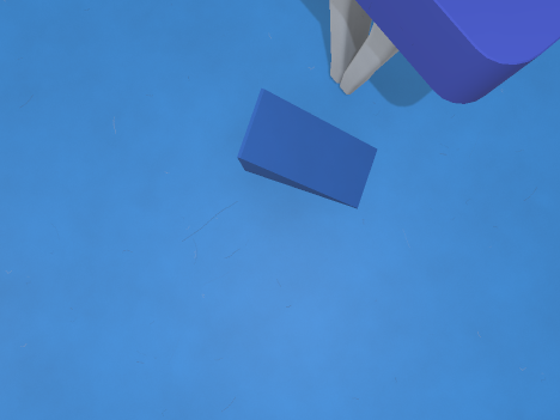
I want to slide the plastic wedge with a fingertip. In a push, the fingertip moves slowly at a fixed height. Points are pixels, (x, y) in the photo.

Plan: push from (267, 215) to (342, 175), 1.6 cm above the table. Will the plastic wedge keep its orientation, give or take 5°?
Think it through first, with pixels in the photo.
In the photo, it goes mostly right.
The center of mass is at (294, 149).
The push's line passes below the center of mass.
Pushing right, below the center of mass, turns it counterclockwise.
Answer: No.
